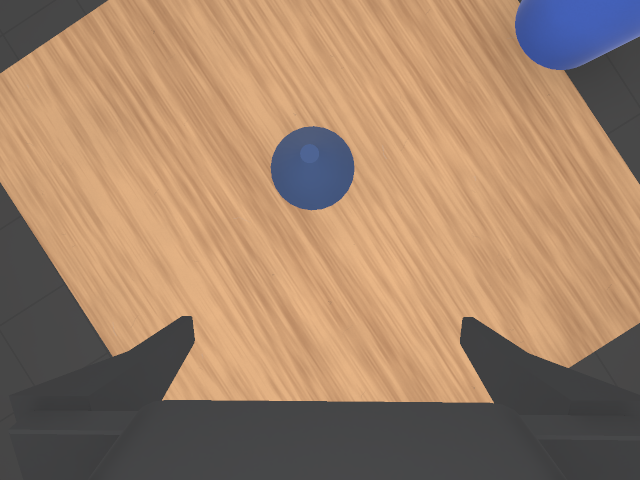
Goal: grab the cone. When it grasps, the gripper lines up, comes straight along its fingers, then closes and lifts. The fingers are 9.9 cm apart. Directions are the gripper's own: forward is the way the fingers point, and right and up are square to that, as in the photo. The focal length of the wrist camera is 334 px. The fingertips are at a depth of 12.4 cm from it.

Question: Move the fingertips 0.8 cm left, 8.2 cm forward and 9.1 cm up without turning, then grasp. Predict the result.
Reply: The fingers miss it, and close on air.

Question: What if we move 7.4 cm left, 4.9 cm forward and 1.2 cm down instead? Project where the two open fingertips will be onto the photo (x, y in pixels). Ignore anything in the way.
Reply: (92, 300) and (280, 301)

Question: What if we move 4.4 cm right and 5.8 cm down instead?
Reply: (313, 453) and (555, 455)

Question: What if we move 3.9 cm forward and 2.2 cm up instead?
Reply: (220, 244) and (433, 244)

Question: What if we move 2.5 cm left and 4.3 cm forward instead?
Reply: (175, 283) and (375, 284)
